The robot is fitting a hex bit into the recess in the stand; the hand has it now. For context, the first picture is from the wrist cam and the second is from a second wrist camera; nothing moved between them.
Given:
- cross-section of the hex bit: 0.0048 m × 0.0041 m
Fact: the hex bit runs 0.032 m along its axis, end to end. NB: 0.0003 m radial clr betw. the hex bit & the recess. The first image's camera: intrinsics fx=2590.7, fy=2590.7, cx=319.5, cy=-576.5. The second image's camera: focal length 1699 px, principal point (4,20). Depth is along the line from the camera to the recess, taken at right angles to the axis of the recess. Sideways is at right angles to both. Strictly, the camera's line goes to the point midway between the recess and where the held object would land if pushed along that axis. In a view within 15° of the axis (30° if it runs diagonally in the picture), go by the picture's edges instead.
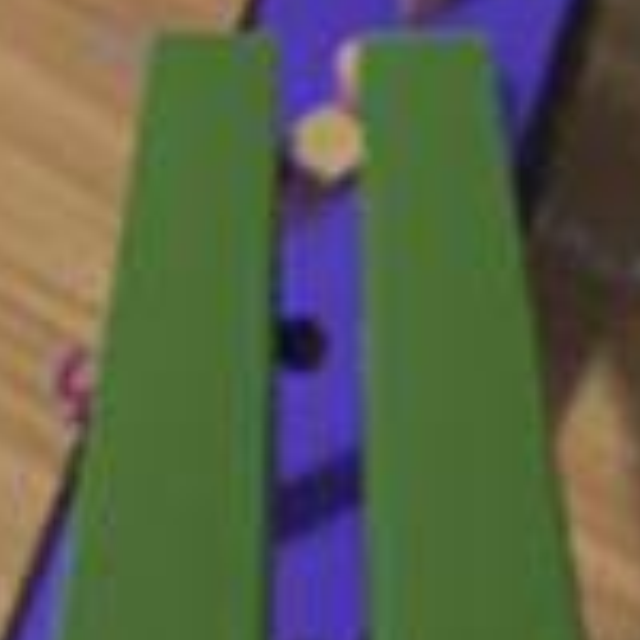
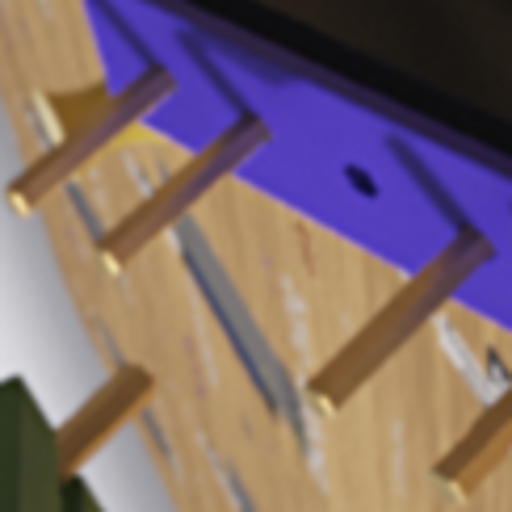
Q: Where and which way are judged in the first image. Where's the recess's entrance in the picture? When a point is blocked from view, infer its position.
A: (300,344)

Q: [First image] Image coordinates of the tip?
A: (293,210)

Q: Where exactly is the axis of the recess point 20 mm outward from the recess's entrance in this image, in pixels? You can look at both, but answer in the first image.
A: (298,281)

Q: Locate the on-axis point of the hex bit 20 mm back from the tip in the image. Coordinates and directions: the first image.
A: (315,171)

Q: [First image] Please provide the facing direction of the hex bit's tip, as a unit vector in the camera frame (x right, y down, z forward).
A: [-0.08, 0.41, 0.91]

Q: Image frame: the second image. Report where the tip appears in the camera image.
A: (142,377)

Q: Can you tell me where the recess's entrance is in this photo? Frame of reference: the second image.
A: (360,181)

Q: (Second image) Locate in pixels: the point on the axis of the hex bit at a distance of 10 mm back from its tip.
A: (81,436)

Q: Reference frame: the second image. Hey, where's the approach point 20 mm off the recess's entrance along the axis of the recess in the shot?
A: (242,291)

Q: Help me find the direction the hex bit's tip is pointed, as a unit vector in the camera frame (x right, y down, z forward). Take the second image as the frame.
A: [0.68, -0.50, 0.53]

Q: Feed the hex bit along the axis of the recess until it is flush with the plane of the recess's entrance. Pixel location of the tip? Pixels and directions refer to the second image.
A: (354,181)

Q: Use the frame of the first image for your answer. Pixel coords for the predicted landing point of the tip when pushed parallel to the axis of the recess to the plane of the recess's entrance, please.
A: (297,328)

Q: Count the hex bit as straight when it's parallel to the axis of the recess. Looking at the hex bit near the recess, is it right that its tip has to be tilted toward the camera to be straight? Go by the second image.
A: Yes

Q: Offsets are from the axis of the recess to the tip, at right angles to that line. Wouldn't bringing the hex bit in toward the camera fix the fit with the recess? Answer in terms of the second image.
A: Yes

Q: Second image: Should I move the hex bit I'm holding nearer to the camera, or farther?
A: I should move it nearer.

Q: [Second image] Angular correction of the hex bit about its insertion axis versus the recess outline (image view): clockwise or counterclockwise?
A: clockwise

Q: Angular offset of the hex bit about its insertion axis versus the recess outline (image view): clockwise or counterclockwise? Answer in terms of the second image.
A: counterclockwise

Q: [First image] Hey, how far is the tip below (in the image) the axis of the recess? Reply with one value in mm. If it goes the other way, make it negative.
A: -1.3

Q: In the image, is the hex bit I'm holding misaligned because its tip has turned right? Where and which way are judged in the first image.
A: No

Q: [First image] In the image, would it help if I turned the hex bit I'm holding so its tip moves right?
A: Yes
